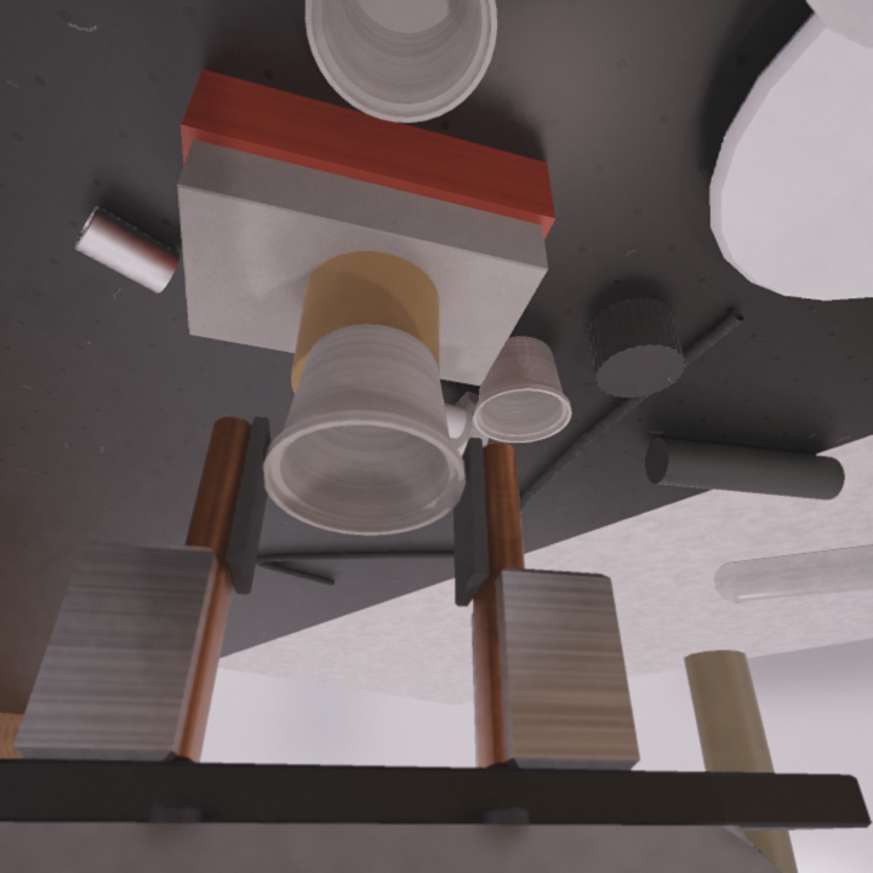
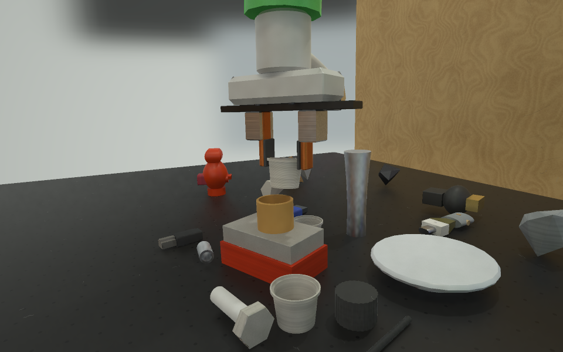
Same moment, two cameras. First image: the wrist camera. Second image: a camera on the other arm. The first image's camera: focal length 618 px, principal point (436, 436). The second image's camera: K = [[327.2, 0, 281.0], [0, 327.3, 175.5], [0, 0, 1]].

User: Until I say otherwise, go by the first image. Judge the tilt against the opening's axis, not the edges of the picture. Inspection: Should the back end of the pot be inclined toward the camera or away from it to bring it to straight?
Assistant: The back end should be inclined 7° away from the camera.

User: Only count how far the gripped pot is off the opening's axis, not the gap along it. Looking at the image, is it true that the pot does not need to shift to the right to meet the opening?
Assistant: Yes

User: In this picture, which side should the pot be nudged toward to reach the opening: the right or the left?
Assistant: It should be nudged toward the left.

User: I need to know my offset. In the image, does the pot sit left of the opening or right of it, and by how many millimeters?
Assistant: Right of it, 1 mm

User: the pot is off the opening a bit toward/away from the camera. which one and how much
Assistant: toward, 15 mm
